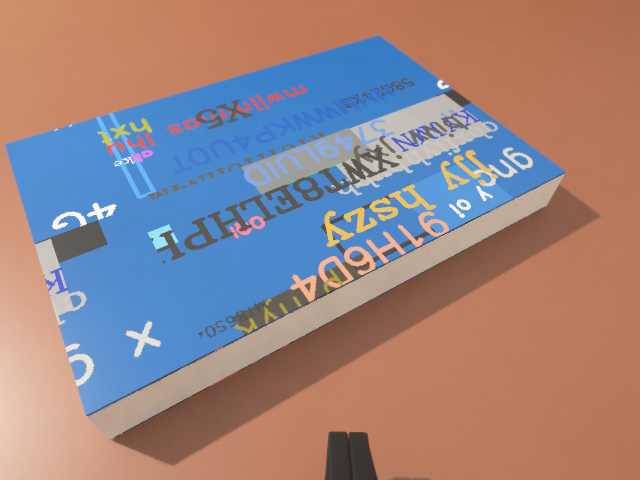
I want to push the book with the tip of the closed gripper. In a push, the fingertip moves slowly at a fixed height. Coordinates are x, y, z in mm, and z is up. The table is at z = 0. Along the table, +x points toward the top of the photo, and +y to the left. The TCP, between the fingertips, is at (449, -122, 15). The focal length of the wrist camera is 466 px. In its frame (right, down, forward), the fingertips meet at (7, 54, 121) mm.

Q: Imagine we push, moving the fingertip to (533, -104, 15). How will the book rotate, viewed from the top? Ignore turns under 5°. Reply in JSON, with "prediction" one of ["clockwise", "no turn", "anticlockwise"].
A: {"prediction": "no turn"}
